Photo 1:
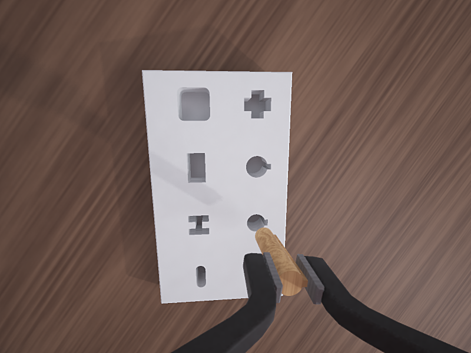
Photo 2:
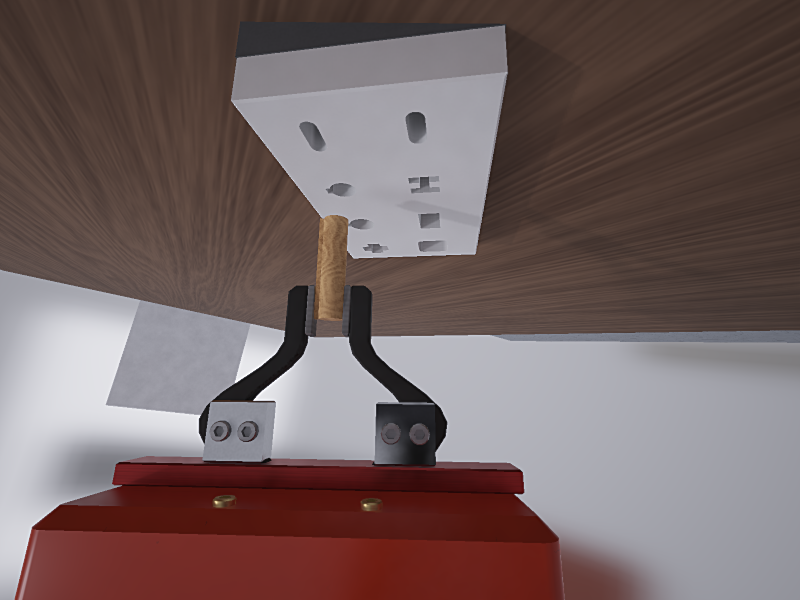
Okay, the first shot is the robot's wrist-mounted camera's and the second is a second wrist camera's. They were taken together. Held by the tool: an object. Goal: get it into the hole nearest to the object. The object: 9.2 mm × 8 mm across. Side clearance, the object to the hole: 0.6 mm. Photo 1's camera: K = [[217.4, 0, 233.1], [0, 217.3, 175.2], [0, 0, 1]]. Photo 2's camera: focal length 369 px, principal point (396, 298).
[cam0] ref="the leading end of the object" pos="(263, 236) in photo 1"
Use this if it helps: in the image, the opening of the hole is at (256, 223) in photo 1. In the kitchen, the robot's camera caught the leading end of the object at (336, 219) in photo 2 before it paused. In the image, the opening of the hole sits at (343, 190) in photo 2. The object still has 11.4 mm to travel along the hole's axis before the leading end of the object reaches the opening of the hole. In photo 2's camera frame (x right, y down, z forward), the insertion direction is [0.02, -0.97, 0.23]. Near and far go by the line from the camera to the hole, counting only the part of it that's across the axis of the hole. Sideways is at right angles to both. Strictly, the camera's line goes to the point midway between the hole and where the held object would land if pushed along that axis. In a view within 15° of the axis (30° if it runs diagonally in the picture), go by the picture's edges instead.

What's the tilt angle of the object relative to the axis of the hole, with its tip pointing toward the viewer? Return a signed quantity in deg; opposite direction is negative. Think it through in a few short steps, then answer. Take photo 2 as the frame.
If it were straight, the object would be seen about 65° from end-on
It's seen about 69° from end-on
Its back end leans 69 - 65 = 4° away from the viewer, so its tip points toward the viewer
Answer: 4
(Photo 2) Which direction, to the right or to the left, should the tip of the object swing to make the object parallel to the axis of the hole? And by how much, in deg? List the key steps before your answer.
Tip at (336, 219)
30 mm back along its center line: (331, 308)
If it were straight, that would be at (331, 307)
The difference has a component of 0.3 px to the right
At about 3.2 px/mm, that's 0.3 / 3.2 = 0.1 mm
Its back end leans asin(0.1 / 30) = 0° that way
Answer: 0 deg
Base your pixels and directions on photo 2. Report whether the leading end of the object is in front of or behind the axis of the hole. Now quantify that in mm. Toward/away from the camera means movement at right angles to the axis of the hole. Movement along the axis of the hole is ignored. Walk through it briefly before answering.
Photo 2: tip at (336, 219), hole at (343, 190)
Photo 1: tip at (263, 236), hole at (256, 223)
Let g be the gap along the axis, d the offset away from photo 2's camera, and s the offset to the right in photo 2
s ≈ -1.7 mm
In photo 2 it looks 9.6 mm out along the axis: 0.87 g + 0.49 d = 9.6
In photo 1 it looks 6.5 mm out along the axis: 0.43 g - 0.68 d - 0.6 s = 6.5
Solving: g = 11.5 mm, d = -0.8 mm
Answer: In front, 0.8 mm
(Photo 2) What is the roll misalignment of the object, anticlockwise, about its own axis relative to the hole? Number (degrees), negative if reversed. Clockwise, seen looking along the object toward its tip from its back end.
-6
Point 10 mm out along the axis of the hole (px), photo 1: (260, 232)
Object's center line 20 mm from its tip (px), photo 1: (276, 259)
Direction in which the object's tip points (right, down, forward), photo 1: [-0.09, -0.14, 0.99]
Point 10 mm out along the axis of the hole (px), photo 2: (341, 217)
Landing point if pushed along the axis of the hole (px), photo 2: (338, 188)
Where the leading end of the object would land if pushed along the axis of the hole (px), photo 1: (258, 225)
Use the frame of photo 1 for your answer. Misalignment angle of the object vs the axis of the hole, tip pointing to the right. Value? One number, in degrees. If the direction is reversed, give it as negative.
-2
